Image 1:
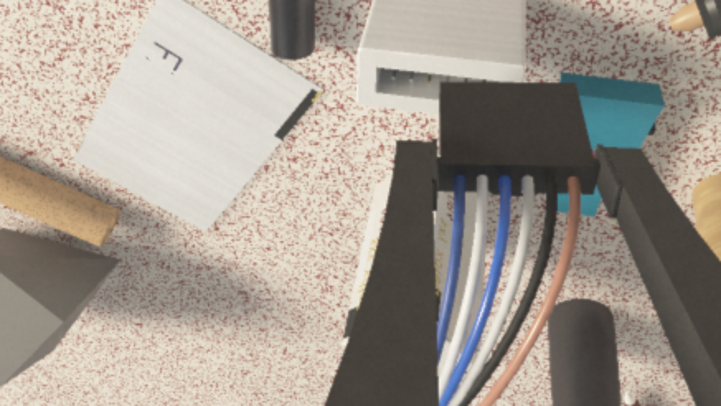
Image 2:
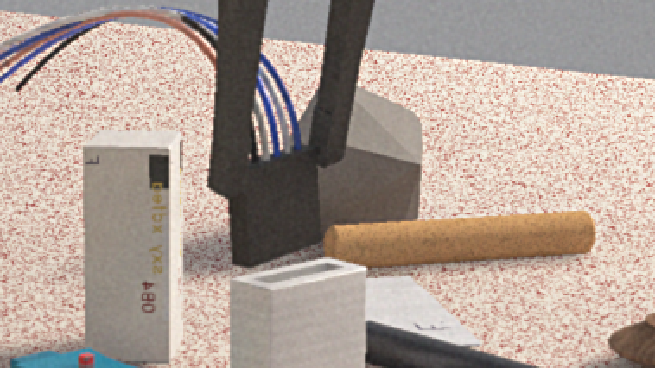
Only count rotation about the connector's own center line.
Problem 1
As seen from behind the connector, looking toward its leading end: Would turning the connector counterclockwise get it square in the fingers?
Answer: No
